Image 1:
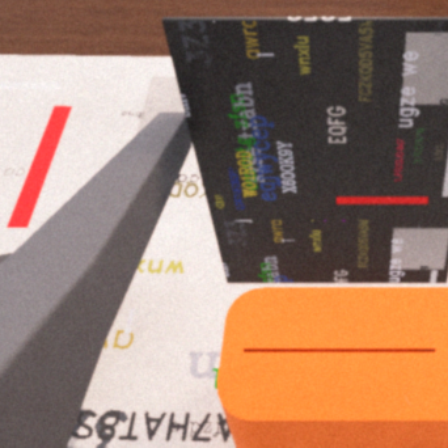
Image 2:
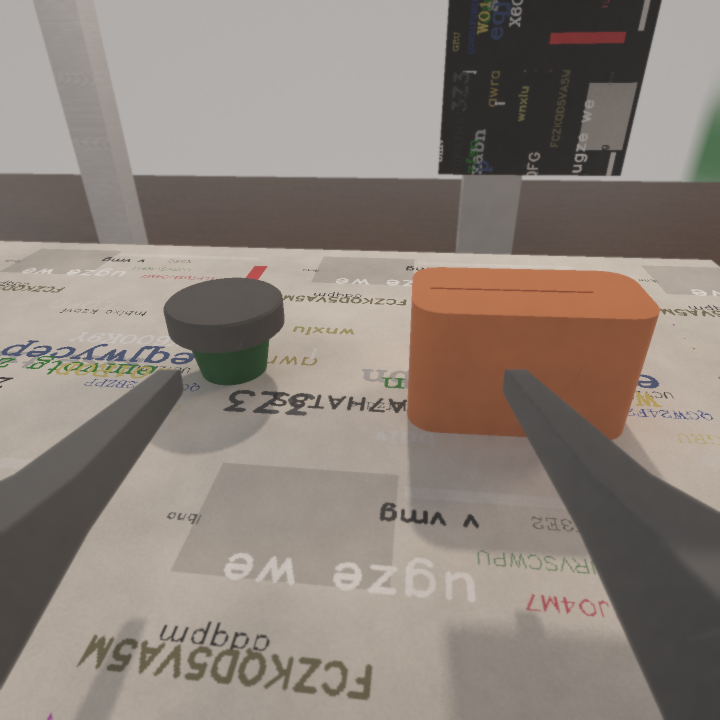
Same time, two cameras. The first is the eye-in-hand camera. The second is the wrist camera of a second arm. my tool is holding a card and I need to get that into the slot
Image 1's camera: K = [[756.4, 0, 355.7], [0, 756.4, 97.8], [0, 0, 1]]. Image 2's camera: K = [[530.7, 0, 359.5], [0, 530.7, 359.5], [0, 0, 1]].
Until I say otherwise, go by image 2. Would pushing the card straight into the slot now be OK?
Yes. It's lined up and straight, so guide it straight in.
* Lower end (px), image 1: [337, 282]
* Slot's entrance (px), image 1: [339, 350]
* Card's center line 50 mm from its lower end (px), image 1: [332, 155]
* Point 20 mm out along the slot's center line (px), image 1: [338, 317]
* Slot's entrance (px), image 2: [510, 290]
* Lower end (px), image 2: [527, 175]
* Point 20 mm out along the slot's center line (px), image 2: [519, 232]
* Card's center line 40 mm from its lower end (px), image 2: [550, 18]
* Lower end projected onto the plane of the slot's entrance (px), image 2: [510, 290]
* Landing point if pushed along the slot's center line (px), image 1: [339, 349]
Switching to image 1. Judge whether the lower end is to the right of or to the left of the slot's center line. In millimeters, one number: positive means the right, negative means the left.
0
